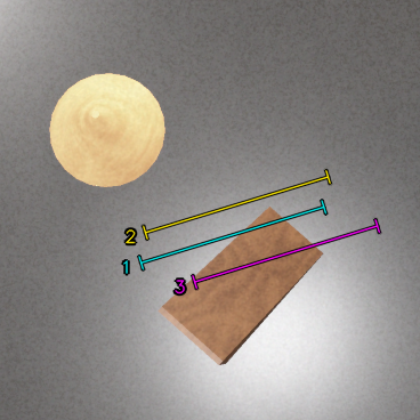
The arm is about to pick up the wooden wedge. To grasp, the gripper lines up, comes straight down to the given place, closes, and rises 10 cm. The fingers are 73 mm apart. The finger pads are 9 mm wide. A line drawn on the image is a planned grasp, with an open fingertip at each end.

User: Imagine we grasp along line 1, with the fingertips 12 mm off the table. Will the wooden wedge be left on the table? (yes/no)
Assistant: yes
